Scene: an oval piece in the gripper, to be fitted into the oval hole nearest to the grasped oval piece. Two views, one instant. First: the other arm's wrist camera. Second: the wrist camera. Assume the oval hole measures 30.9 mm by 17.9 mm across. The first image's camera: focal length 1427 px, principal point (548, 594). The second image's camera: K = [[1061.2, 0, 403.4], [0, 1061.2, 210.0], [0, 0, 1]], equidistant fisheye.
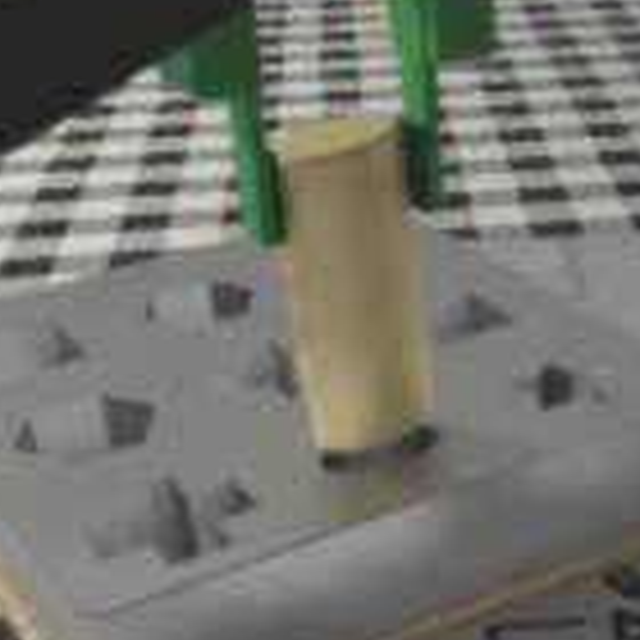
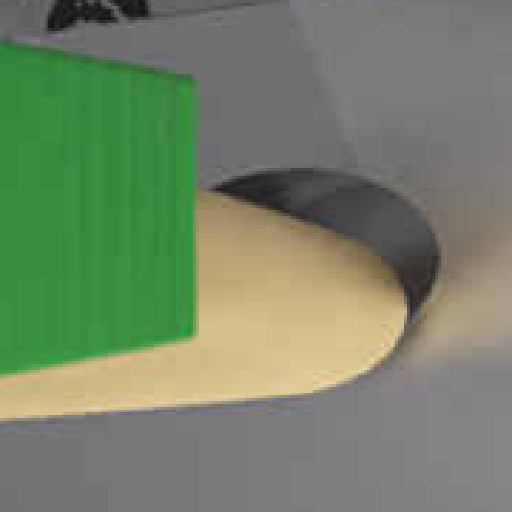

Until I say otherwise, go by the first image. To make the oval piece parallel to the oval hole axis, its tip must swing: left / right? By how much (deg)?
Left, 2 degrees
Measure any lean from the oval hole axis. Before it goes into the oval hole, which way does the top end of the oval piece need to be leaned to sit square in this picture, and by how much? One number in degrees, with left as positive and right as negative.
-2°
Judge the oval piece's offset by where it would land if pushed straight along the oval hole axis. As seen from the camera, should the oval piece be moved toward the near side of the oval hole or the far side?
near
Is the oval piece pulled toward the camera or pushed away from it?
pushed
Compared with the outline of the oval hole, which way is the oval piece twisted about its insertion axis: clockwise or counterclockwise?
It's twisted clockwise.
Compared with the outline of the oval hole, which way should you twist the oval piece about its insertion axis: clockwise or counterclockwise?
Twist it counterclockwise.
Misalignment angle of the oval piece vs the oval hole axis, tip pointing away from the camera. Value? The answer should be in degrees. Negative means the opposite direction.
7
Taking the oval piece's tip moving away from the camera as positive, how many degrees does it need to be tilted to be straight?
-7°
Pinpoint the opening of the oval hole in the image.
(380, 447)
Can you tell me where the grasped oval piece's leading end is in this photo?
(376, 425)
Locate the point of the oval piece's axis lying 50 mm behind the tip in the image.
(347, 231)
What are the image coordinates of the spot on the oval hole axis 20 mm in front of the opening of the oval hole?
(372, 369)
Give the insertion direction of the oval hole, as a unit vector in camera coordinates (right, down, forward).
[0.02, 0.82, 0.57]
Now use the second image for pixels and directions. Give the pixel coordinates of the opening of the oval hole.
(288, 260)
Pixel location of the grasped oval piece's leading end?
(257, 306)
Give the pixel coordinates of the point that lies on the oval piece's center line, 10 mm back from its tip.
(212, 302)
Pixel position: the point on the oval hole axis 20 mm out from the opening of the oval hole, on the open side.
(176, 264)
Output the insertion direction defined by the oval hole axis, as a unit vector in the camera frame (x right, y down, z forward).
[0.35, 0.03, 0.94]
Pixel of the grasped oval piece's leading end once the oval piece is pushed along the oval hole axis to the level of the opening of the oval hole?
(273, 305)
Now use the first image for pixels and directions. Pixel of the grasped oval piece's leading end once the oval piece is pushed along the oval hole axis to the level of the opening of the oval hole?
(377, 438)
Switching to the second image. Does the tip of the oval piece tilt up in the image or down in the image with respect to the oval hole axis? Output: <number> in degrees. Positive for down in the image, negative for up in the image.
5
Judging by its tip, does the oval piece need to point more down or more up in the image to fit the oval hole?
up
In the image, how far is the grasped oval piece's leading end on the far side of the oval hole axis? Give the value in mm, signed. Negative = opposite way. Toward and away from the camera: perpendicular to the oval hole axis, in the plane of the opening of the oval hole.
2.0
